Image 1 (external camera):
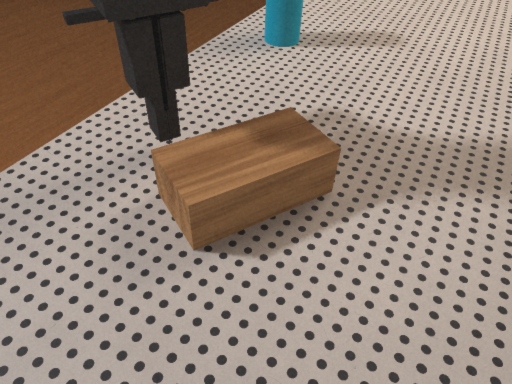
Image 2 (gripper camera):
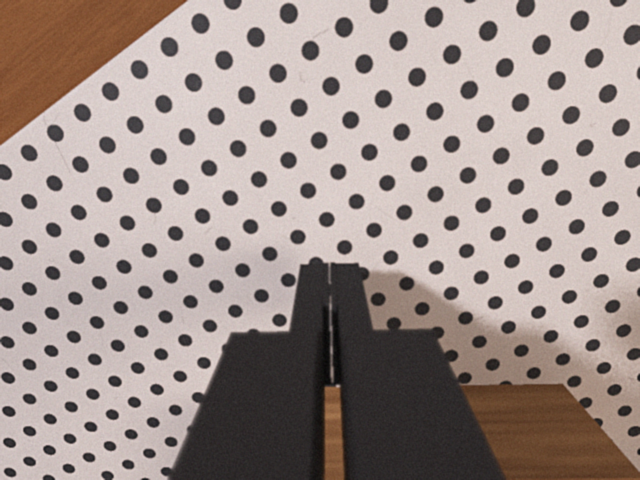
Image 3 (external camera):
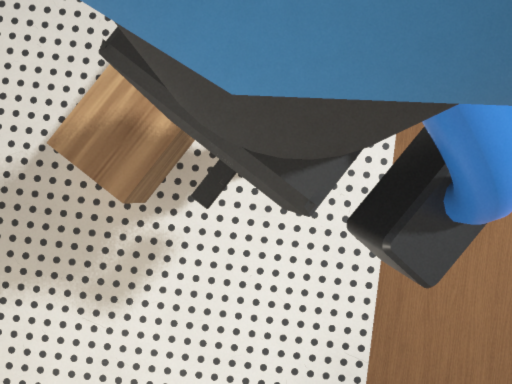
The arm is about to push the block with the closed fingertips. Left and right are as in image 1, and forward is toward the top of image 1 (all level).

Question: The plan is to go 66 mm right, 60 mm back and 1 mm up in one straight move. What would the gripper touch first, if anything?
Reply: The block
